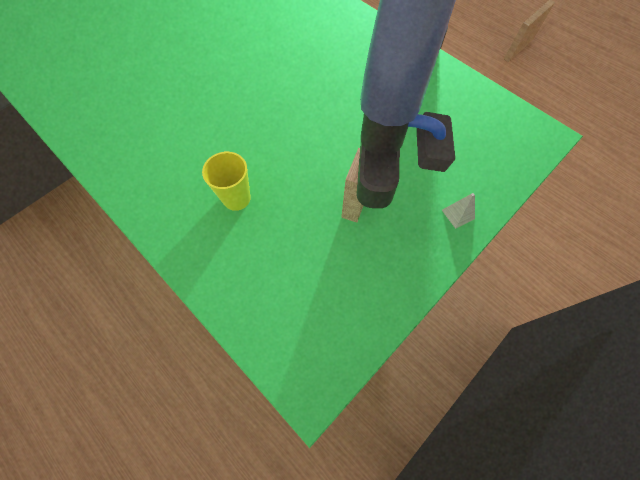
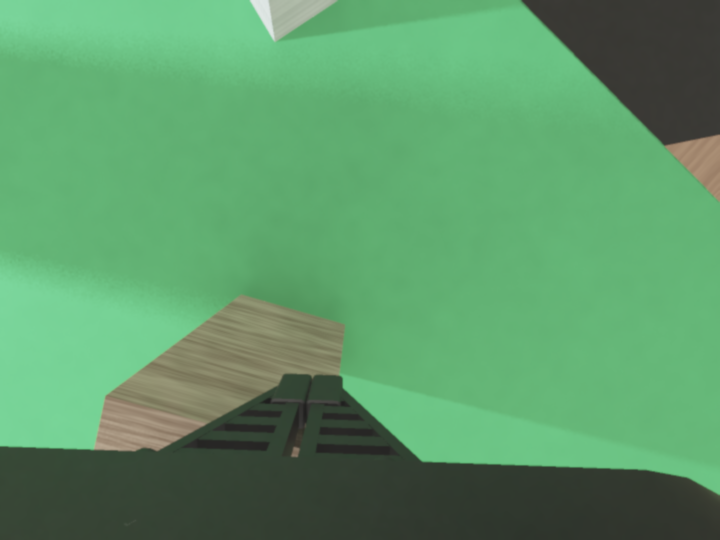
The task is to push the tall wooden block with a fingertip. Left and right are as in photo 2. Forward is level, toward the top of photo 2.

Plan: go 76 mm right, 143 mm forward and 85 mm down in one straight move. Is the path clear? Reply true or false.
true
